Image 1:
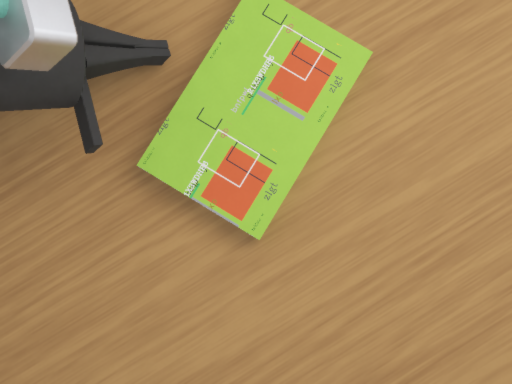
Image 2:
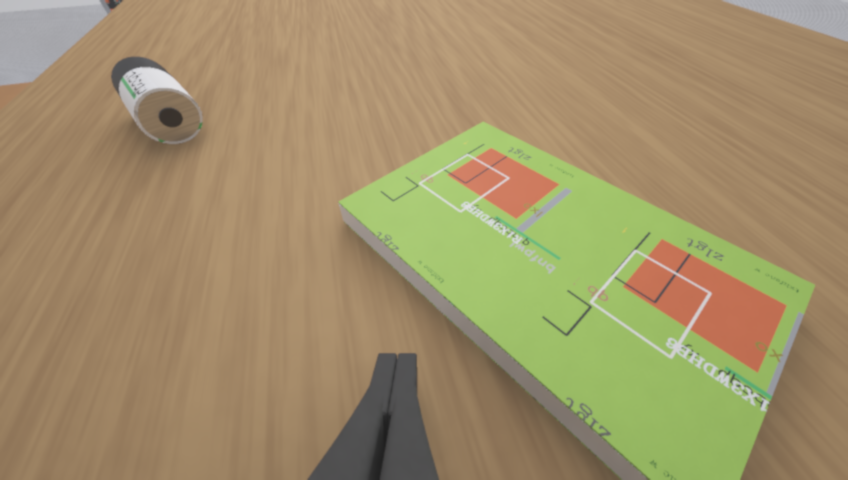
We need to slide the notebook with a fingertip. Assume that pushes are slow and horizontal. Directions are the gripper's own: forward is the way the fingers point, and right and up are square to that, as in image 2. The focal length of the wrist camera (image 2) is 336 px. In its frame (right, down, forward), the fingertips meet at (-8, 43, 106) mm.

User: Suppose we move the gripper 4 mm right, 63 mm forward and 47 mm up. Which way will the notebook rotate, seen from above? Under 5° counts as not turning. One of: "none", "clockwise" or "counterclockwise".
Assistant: clockwise

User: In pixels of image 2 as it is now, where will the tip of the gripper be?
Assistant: (416, 206)
